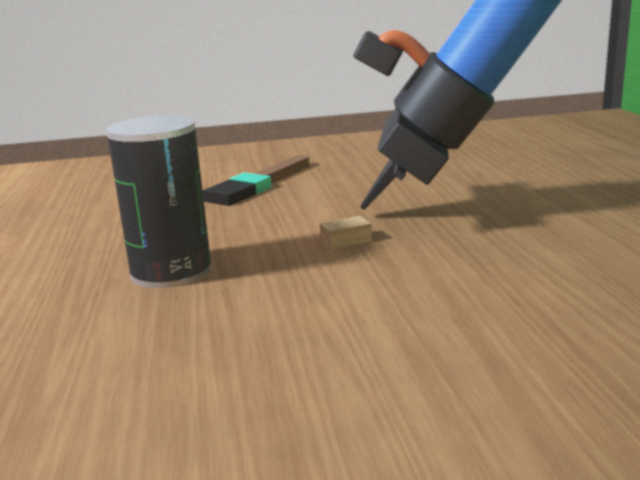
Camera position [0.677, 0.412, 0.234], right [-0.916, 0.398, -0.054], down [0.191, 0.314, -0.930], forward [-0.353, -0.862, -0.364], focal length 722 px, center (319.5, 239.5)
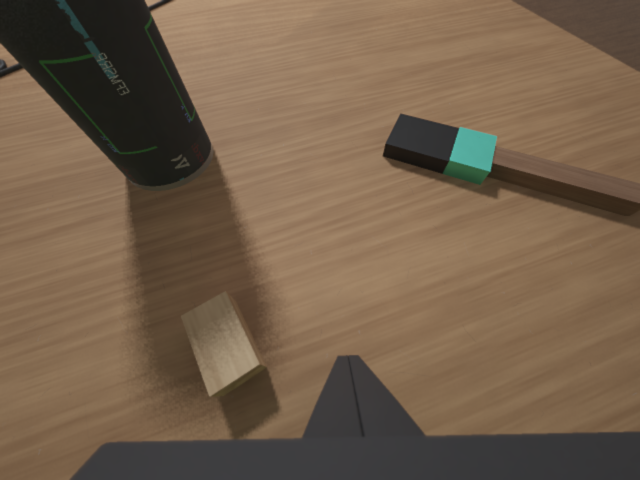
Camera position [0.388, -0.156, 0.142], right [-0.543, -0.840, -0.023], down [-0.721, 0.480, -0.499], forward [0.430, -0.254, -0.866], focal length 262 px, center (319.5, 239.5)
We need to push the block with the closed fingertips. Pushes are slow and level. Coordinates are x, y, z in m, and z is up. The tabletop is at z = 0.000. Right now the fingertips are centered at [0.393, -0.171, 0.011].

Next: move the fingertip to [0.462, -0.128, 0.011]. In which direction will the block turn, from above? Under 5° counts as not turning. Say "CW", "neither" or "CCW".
CCW

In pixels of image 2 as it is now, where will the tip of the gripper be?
[204, 287]

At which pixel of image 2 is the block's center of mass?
[224, 341]

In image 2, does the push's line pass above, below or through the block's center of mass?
Above it

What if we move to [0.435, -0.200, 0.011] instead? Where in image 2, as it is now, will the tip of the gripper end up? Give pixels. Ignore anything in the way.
[346, 257]

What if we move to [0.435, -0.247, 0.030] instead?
[420, 198]

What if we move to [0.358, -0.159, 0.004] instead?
[372, 456]

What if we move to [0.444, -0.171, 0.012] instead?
[291, 271]

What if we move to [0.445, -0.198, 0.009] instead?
[332, 248]

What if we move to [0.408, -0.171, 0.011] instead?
[329, 329]
